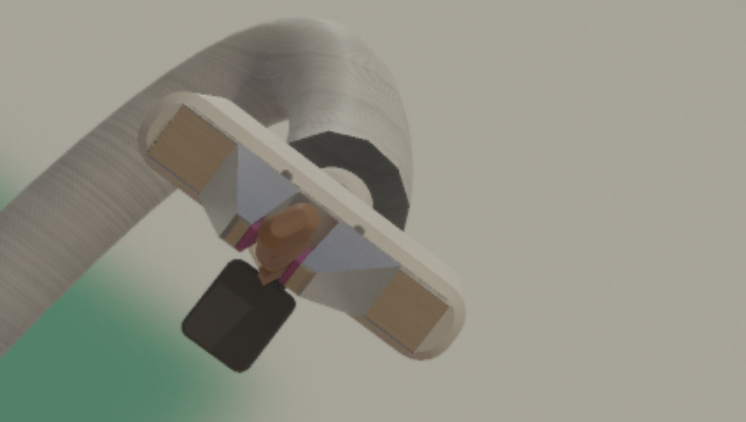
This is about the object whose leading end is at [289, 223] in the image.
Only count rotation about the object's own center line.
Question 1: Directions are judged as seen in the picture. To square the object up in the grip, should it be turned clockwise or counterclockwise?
Counterclockwise
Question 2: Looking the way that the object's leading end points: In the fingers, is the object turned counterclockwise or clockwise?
Counterclockwise
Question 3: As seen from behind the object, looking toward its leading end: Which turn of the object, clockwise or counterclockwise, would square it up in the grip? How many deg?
Clockwise, 25.7°
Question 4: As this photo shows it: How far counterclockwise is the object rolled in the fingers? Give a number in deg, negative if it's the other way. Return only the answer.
-25.7
